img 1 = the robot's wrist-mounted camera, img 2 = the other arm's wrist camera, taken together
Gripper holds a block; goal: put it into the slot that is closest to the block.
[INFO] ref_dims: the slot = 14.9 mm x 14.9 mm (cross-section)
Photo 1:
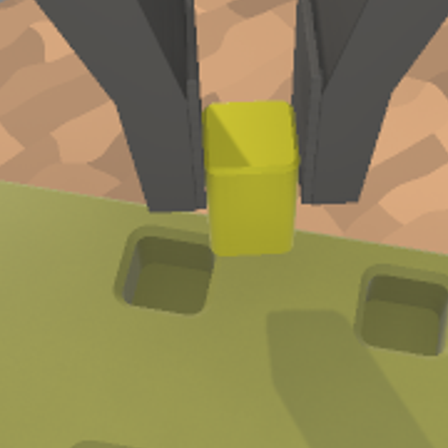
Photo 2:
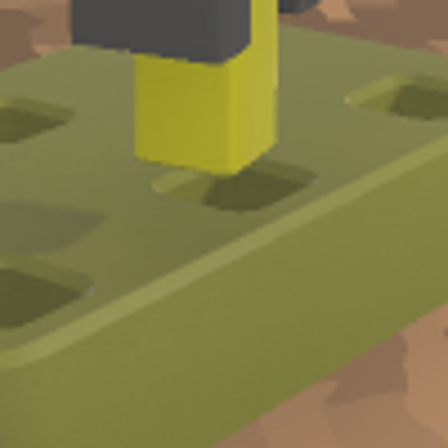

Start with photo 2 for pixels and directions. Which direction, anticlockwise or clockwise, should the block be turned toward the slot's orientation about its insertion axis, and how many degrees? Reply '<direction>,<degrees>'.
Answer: clockwise,14
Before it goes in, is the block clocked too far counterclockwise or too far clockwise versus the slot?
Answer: counterclockwise
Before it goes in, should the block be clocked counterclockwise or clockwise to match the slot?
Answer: clockwise
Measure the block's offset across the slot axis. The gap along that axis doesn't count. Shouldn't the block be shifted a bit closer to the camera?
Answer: No
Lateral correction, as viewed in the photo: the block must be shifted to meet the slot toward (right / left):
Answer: Right
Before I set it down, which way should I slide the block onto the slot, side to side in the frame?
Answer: Right
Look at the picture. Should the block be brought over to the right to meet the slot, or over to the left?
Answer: right
